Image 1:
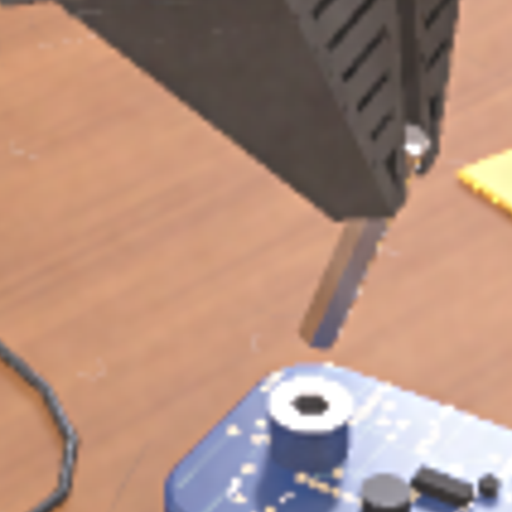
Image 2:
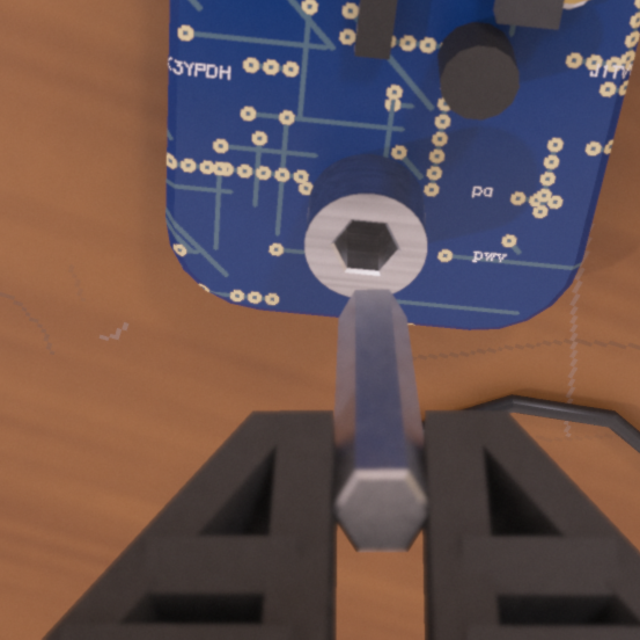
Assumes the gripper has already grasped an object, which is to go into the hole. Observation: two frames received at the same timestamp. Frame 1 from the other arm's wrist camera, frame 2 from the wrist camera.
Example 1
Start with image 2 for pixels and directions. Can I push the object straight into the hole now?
No. Tilt the object's rear end 17.2° to the far side, pivoting on its tip. Turn it 7.0° clockwise, as seen from its rear end. Shift the object 1 mm left and 1 mm to the far side. Then push it straight in.
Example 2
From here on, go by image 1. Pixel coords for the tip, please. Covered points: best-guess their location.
(316, 337)
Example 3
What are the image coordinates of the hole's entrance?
(310, 403)
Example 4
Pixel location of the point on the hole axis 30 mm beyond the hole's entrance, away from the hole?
(321, 221)
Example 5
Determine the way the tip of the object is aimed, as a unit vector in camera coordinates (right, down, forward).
[-0.25, 0.63, 0.74]
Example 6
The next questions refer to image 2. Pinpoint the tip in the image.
(372, 316)
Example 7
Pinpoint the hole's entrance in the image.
(365, 247)
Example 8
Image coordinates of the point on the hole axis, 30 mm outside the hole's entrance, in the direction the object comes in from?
(363, 465)
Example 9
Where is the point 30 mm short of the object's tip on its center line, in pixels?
(379, 467)
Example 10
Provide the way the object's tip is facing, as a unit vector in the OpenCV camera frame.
[0.01, -0.29, 0.96]
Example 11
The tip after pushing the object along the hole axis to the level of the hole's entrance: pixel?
(372, 242)
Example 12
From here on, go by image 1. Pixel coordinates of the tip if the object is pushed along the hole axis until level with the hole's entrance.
(312, 407)
